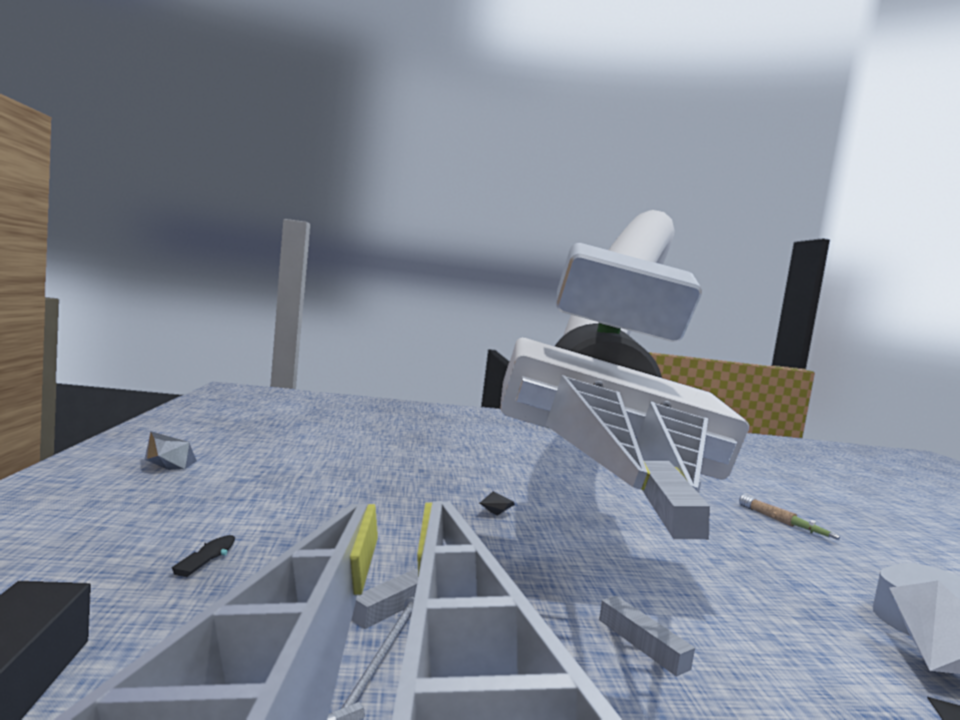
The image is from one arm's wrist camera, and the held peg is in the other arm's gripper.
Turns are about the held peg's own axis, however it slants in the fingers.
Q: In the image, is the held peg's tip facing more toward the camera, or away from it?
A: toward
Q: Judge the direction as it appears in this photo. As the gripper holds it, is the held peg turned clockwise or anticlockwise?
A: anticlockwise
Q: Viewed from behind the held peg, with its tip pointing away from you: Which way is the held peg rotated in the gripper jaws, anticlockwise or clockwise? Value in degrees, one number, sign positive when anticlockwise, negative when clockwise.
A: -18
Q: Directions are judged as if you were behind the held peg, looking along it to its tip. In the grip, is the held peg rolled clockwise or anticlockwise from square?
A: clockwise
